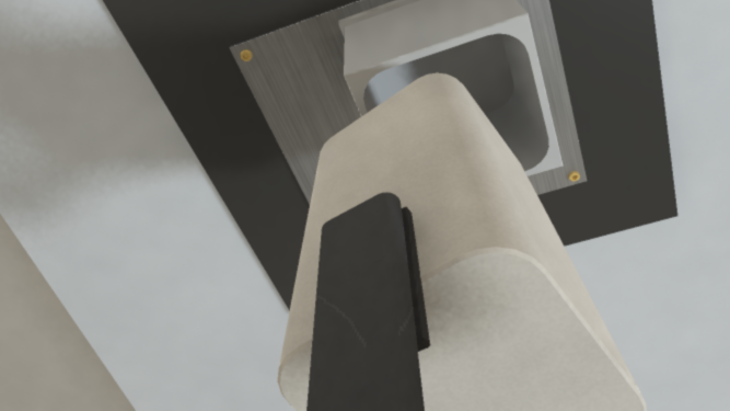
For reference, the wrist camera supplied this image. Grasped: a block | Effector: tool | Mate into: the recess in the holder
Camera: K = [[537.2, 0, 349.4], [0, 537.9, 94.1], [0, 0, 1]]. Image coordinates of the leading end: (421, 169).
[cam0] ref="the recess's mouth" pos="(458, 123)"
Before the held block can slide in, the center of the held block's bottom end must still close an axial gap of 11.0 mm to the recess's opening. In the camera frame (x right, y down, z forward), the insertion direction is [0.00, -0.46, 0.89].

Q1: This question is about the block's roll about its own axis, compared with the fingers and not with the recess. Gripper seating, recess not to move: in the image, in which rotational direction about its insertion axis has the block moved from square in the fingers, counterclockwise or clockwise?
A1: Counterclockwise
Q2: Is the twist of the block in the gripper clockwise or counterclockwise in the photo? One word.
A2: counterclockwise
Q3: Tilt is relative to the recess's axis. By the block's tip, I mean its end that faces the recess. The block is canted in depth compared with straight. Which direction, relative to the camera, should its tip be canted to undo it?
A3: Toward the camera
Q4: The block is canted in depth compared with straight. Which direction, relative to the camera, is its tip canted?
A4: Away from the camera
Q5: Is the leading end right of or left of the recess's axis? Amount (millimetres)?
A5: Left, 15.8 mm
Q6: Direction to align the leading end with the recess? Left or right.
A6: Right
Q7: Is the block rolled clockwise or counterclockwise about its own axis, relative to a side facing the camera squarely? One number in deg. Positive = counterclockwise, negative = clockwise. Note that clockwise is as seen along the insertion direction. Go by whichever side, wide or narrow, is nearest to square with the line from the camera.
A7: 26
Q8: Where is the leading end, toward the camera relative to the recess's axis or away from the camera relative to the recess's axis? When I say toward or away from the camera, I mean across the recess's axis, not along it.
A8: Away
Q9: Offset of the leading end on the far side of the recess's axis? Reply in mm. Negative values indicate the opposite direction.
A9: 6.8
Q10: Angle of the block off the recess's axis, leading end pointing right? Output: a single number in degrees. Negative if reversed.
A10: 0
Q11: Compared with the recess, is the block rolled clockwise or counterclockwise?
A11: Counterclockwise
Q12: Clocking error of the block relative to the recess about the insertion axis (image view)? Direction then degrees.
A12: CCW 17 deg
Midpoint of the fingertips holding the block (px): (445, 314)
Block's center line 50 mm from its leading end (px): (439, 271)
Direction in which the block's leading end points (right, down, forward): [0.04, -0.37, 0.93]
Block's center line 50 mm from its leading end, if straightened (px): (445, 286)
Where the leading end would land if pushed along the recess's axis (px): (418, 150)
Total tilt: 6°
